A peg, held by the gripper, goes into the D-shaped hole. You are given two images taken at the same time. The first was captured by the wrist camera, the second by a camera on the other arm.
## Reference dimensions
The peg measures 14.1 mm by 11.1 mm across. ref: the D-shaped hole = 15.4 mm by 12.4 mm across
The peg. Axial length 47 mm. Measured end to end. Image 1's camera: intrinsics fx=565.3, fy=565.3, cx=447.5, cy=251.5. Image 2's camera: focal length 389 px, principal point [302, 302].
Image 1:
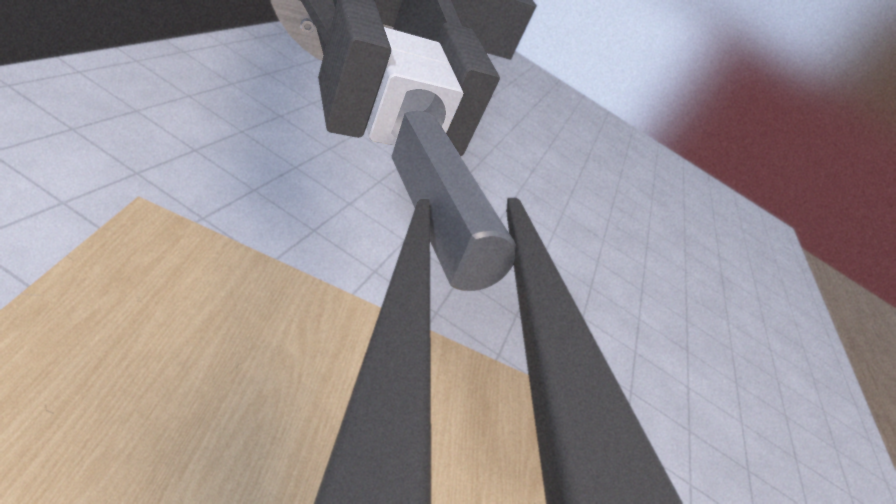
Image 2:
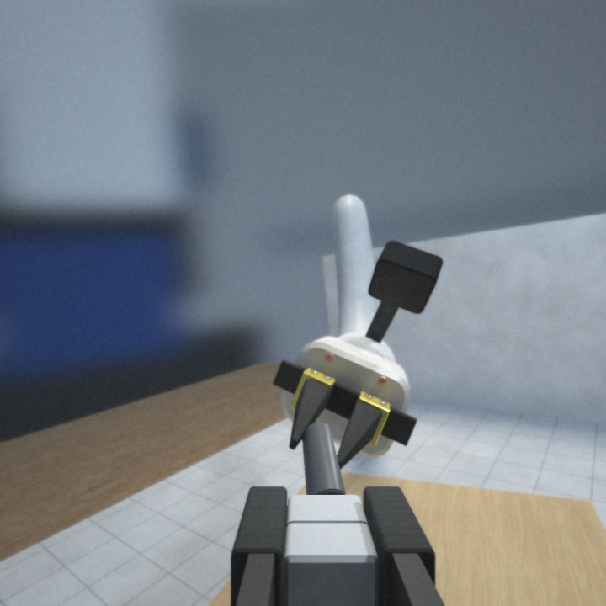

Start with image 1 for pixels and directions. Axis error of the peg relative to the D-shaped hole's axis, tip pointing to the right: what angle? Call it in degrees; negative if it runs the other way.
-5.6
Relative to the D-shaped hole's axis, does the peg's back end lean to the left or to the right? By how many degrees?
right, 5.6 degrees
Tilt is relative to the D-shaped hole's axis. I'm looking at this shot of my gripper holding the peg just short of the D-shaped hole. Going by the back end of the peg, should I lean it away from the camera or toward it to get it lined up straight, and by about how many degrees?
Away from the camera, 4.4°
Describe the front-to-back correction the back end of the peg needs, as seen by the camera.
Leaning away from the camera
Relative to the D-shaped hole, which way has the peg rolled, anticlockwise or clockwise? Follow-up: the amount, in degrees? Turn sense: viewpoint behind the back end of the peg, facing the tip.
anticlockwise, 0.8 degrees
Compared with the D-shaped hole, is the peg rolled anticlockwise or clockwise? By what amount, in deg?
anticlockwise, 0.8 degrees
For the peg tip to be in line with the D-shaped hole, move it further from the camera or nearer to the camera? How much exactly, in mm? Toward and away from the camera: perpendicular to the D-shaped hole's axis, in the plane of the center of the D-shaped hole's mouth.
further, 1.4 mm
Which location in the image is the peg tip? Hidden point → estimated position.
[412, 136]
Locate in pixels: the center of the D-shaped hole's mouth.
[415, 116]
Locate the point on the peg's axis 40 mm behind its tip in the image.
[469, 240]
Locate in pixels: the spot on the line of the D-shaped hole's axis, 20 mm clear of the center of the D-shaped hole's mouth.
[433, 165]
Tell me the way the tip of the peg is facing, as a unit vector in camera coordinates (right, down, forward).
[-0.31, -0.63, 0.71]
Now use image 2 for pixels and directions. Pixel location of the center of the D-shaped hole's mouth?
[324, 530]
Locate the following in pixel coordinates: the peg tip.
[331, 512]
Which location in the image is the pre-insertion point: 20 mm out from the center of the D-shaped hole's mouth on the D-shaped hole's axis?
[320, 493]
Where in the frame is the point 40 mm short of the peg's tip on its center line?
[320, 446]
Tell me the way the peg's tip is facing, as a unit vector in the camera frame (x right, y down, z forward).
[0.03, 0.12, -0.99]
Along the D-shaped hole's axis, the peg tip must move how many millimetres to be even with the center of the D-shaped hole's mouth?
9.3 mm
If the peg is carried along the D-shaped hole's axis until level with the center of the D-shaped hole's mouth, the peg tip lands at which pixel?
[334, 531]
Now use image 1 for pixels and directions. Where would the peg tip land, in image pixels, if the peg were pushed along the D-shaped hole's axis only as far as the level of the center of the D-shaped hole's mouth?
[405, 115]
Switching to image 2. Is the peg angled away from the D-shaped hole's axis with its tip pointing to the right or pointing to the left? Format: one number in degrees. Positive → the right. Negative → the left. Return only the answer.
1.2
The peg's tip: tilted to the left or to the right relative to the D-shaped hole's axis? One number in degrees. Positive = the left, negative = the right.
-1.2
